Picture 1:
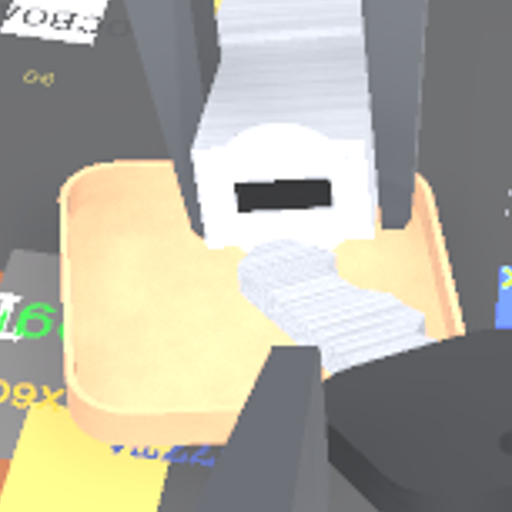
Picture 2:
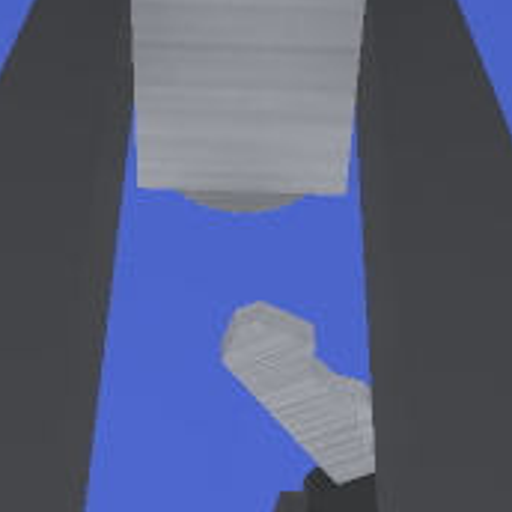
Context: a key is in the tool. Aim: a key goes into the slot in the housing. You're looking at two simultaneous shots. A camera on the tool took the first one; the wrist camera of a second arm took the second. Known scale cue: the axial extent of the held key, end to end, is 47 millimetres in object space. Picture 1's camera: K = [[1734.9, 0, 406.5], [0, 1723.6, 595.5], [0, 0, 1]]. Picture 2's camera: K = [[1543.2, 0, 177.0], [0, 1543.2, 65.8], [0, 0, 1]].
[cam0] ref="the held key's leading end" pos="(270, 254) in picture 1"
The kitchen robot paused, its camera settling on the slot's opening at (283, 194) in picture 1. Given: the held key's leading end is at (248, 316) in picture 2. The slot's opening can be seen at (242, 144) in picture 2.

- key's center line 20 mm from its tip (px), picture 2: (350, 431)
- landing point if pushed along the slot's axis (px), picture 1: (289, 165)
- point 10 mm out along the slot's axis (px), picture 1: (273, 240)
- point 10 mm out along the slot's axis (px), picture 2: (240, 223)
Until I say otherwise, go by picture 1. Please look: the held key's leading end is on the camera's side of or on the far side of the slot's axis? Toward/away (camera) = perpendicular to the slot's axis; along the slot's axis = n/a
camera's side
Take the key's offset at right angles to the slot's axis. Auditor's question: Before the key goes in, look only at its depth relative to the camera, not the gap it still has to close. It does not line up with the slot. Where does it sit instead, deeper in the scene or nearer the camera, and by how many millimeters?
Nearer the camera, 3 mm
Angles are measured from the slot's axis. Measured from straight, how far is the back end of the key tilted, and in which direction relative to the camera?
12°, toward the camera
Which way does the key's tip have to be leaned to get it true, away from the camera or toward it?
Toward
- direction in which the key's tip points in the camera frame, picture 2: [-0.52, -0.65, -0.55]
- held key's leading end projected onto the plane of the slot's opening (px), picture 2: (253, 172)
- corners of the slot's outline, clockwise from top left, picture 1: (233, 182), (330, 176), (333, 207), (238, 212)
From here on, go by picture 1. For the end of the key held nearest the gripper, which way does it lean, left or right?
right
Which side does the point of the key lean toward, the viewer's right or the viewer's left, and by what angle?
The viewer's left, 29°
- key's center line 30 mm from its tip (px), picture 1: (439, 393)
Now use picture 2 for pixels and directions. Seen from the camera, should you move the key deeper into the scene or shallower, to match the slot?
Deeper
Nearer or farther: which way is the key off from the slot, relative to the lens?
Nearer
